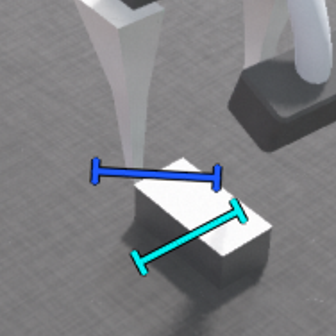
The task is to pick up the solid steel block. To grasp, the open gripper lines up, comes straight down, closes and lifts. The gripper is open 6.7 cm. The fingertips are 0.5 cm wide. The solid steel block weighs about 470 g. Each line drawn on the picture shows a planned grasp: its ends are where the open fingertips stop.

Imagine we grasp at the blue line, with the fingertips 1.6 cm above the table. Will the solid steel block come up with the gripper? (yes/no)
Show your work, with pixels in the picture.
Open fingertips: (95, 171) and (217, 178)
Way in: clear.
The fingers overlap it by 0.9 cm from their tips.
They meet a corner or a slope.
That's too steep for friction to hold.
Answer: no
